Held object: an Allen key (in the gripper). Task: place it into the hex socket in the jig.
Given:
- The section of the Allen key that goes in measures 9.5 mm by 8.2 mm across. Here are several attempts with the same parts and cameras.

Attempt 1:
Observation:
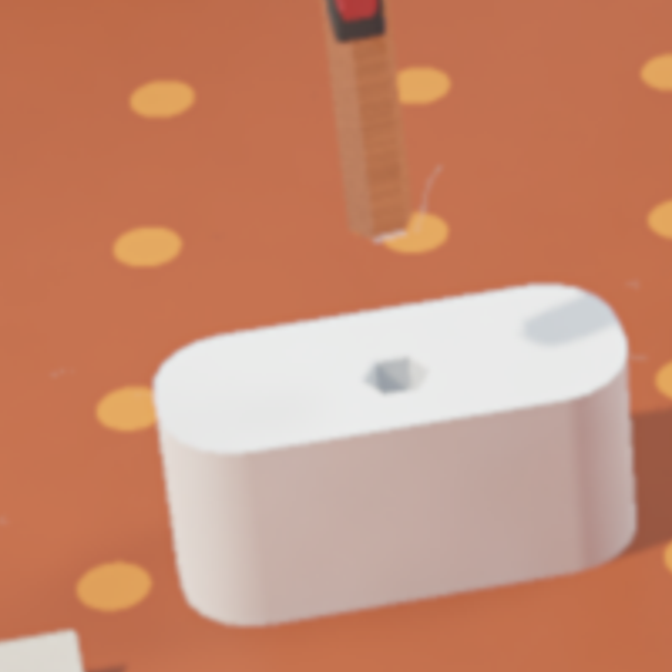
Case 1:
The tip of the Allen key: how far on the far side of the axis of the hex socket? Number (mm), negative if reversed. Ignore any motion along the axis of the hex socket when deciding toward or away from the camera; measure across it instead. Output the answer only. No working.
-1.6
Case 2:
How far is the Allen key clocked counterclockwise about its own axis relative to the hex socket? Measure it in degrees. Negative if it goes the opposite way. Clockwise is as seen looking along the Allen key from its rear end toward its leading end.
10
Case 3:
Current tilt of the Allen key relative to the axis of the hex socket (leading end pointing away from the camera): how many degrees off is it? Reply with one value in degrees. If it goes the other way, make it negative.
-7
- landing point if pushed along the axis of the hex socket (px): (396,380)

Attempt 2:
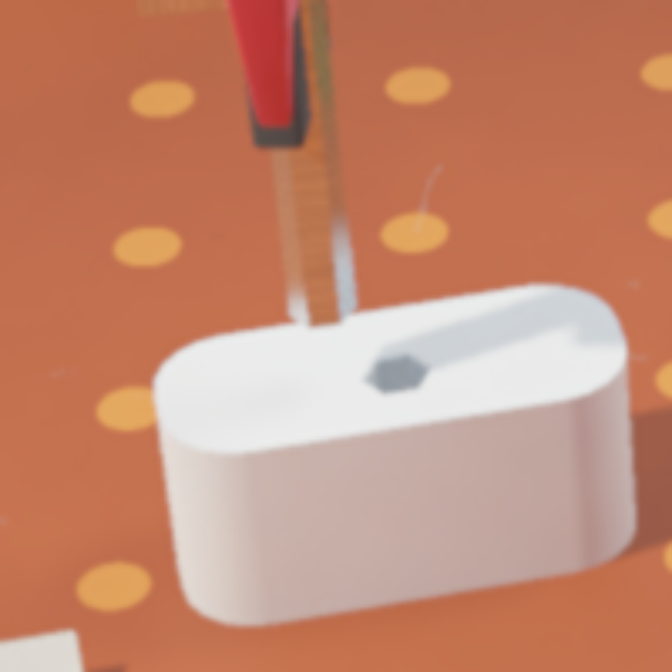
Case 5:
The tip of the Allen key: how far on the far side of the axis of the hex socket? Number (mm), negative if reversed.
-0.8
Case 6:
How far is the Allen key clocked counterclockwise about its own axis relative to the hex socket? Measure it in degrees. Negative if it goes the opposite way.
-5
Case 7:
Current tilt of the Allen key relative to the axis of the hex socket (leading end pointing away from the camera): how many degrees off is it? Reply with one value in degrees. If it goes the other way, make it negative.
0
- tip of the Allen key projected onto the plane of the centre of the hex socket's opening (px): (330,383)

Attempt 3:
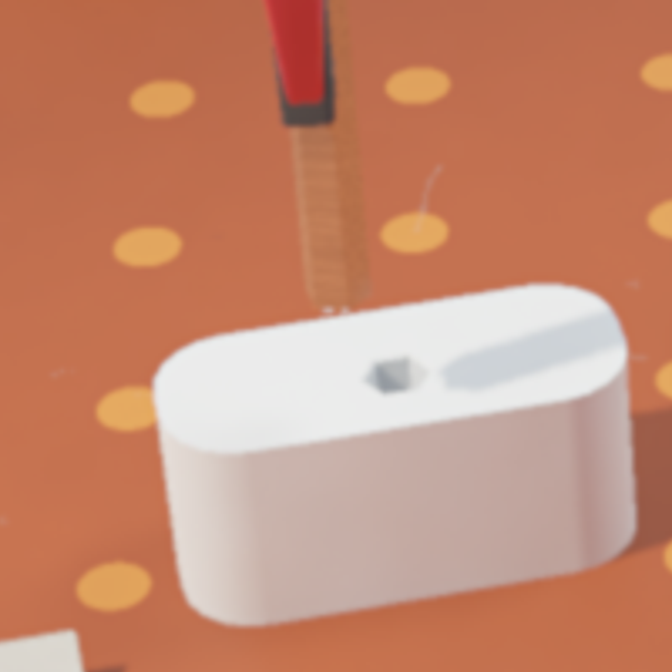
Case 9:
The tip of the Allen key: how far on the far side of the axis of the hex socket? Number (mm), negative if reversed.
-7.9
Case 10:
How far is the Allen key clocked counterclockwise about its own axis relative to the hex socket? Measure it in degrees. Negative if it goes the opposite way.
-23
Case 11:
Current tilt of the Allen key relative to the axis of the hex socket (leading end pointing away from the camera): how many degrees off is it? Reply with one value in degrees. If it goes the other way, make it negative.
0
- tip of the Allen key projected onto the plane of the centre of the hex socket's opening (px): (351,411)

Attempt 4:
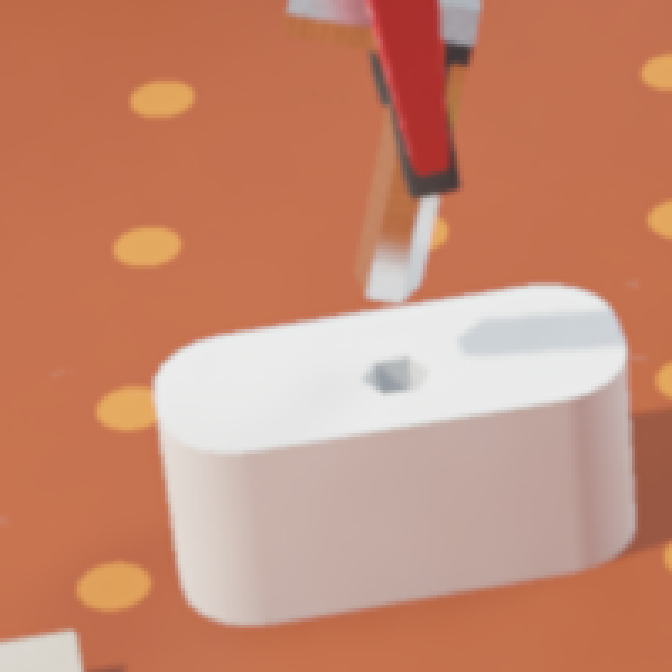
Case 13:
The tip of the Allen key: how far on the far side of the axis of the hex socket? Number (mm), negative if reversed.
1.9
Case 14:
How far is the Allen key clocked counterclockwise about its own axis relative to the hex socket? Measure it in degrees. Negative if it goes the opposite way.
-16
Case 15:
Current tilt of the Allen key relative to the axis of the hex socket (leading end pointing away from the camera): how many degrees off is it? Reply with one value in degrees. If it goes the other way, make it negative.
19
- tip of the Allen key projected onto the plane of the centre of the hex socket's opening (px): (395,366)

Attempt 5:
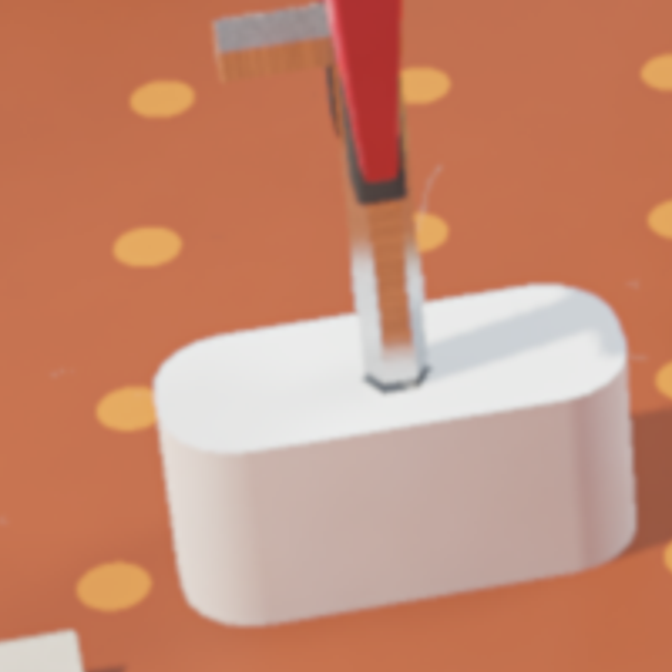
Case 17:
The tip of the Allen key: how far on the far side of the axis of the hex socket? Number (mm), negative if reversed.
0.0
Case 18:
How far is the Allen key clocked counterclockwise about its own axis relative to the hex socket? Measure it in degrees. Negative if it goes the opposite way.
0
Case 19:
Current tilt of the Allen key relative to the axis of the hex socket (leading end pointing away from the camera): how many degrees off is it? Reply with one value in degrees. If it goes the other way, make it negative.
0
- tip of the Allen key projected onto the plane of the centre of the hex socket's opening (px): (396,373)

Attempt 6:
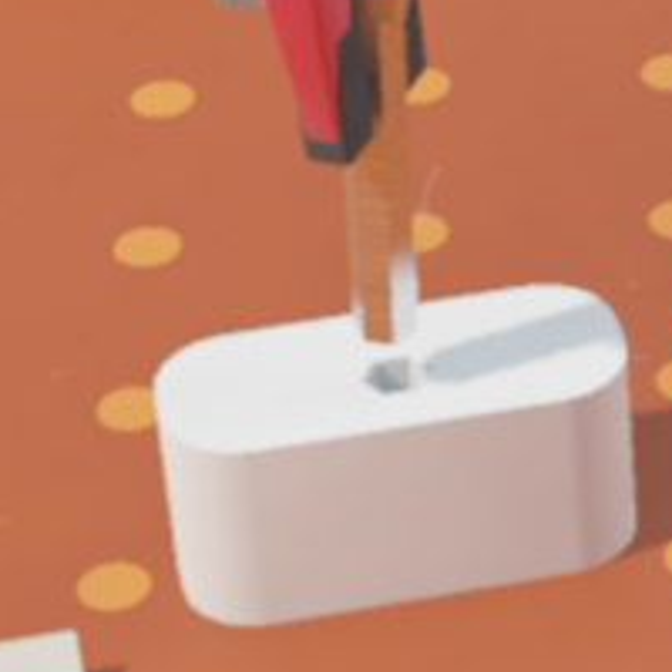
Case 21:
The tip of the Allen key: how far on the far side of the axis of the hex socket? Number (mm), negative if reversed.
-2.5
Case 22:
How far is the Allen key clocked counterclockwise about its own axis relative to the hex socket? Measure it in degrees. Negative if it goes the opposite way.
-23
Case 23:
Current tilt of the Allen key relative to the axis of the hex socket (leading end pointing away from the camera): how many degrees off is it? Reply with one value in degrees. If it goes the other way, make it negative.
1
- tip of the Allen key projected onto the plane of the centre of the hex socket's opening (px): (391,385)

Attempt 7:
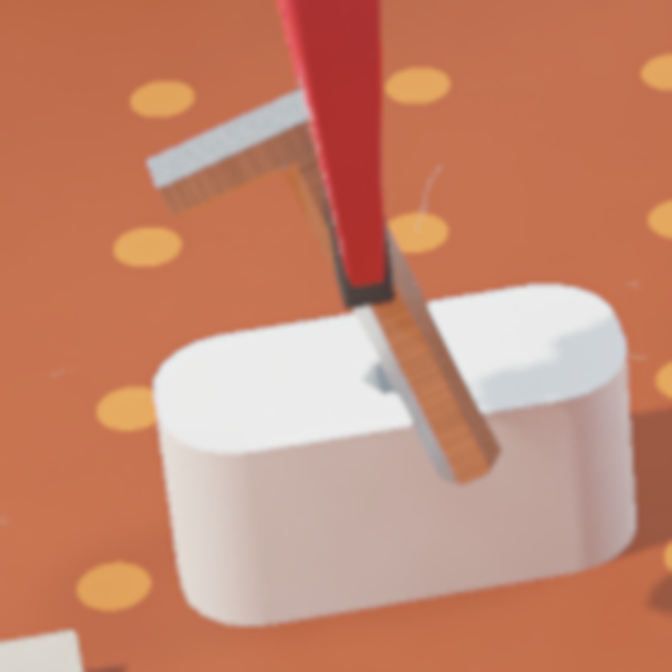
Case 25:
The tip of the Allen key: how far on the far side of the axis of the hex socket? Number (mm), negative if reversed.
-27.4
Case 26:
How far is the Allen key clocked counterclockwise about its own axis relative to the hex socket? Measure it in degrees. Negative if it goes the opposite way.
0
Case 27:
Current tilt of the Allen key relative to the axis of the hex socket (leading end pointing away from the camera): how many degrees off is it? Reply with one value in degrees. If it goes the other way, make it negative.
-9
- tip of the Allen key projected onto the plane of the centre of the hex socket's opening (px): (474,485)

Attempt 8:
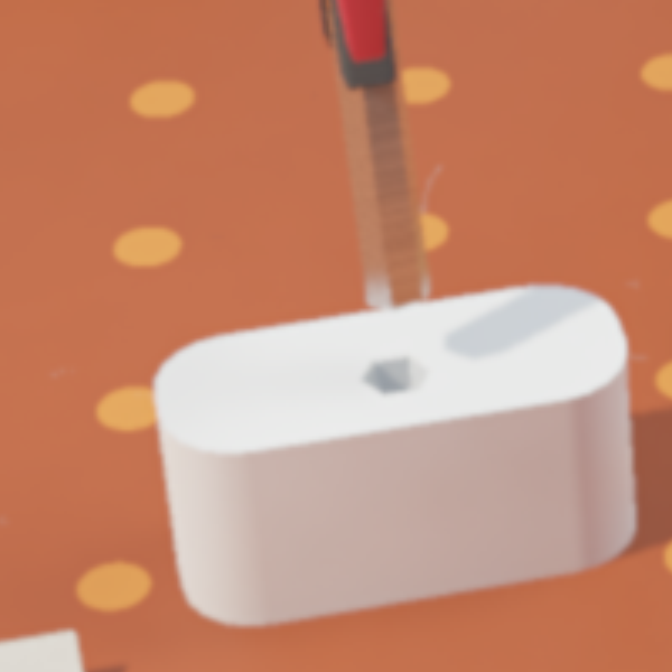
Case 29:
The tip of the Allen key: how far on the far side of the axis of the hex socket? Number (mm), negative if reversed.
1.6
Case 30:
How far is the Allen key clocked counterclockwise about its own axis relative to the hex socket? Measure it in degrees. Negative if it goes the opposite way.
9
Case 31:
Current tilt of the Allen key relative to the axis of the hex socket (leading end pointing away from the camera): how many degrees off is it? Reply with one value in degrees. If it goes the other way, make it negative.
-13
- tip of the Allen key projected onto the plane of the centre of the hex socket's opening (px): (406,366)
